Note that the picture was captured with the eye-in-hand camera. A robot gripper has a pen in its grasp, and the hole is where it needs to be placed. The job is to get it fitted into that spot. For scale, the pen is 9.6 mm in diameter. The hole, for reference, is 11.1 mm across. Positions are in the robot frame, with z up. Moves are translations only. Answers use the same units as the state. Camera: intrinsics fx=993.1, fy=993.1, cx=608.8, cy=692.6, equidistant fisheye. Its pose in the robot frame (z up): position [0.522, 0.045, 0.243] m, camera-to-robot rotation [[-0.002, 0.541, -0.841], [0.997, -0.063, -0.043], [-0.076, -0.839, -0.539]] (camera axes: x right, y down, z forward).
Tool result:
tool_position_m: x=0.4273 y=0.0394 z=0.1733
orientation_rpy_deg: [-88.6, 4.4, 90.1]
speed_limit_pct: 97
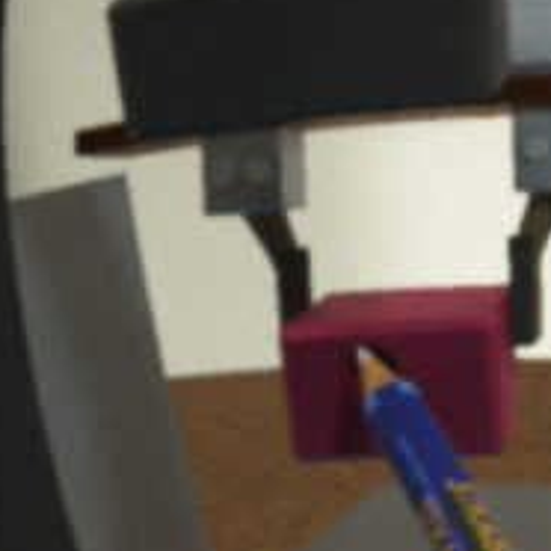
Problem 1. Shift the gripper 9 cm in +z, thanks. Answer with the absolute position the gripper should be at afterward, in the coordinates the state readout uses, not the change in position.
x=0.4273 y=0.0394 z=0.2633
